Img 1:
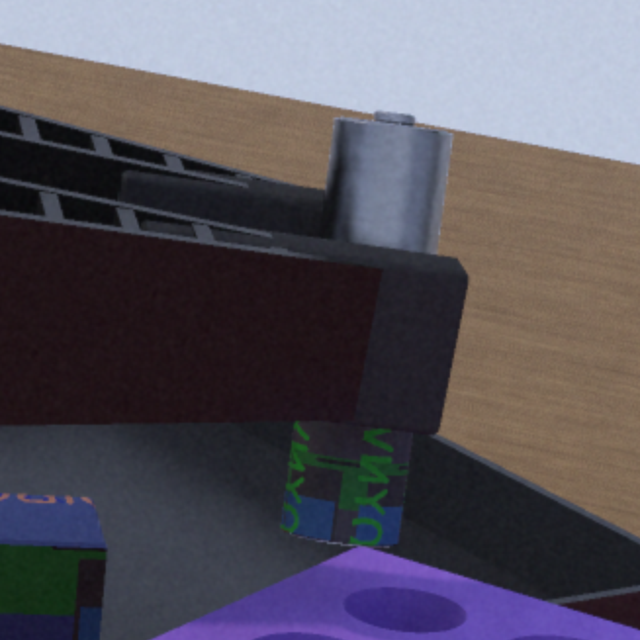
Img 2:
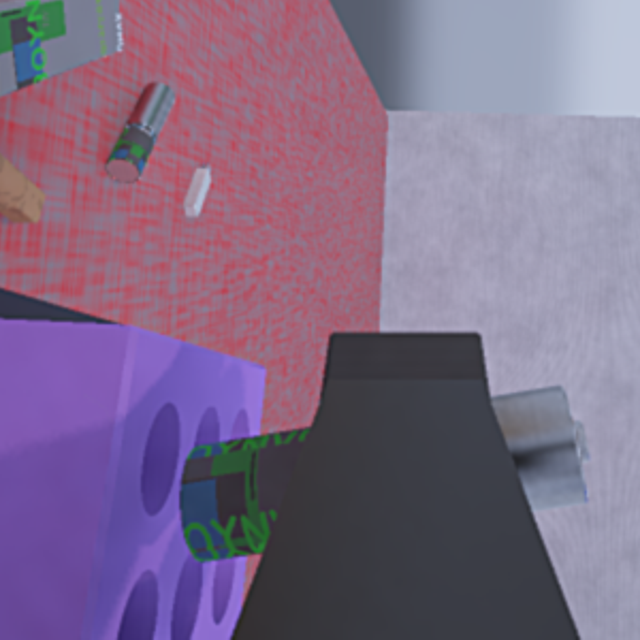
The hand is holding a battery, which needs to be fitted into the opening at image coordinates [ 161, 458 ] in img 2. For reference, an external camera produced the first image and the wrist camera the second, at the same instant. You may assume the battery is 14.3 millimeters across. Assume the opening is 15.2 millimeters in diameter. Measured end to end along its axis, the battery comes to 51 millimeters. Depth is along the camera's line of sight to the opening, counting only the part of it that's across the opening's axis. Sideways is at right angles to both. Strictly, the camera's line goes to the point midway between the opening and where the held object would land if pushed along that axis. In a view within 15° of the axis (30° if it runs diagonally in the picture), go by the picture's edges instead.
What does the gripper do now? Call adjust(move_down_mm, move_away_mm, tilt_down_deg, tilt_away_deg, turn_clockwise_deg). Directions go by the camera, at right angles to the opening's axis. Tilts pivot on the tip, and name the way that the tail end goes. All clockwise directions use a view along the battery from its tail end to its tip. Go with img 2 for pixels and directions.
adjust(-5.3, 7.1, 11, 6, 0)

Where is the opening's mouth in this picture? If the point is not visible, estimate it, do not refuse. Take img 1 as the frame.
[405, 609]

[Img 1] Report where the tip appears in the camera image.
[339, 538]

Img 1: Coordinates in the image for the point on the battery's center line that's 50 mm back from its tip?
[394, 123]

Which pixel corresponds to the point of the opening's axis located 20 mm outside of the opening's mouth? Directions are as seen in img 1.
[423, 454]

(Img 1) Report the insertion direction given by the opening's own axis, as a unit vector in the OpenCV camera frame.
[-0.11, 0.93, 0.34]

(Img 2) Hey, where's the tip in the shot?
[199, 502]

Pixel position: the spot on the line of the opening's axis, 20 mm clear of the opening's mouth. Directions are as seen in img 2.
[299, 466]

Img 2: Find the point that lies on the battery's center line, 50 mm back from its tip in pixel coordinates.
[575, 442]

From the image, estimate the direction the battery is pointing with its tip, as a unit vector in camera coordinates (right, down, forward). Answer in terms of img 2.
[-0.98, 0.19, 0.09]

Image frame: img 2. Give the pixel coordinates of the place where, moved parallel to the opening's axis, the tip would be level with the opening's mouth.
[137, 498]

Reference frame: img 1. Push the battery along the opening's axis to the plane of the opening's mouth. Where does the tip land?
[332, 603]
